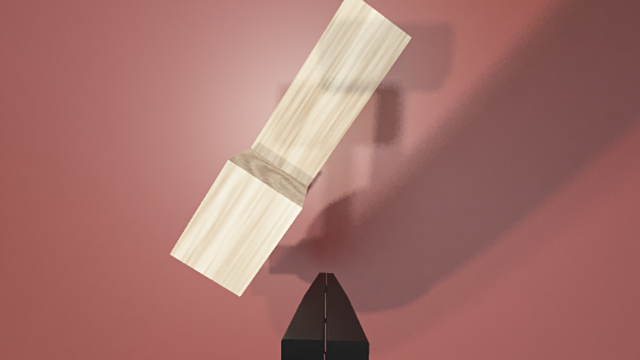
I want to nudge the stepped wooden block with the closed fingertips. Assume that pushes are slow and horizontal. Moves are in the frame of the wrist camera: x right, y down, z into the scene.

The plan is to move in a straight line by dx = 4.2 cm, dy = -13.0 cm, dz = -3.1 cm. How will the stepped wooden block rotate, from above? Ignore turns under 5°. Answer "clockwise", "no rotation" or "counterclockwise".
no rotation

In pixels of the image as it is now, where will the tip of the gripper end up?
[423, 5]

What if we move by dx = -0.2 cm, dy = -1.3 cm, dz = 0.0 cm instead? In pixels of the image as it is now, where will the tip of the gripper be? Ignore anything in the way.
[322, 255]

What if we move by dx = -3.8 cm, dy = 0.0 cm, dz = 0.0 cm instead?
[255, 280]
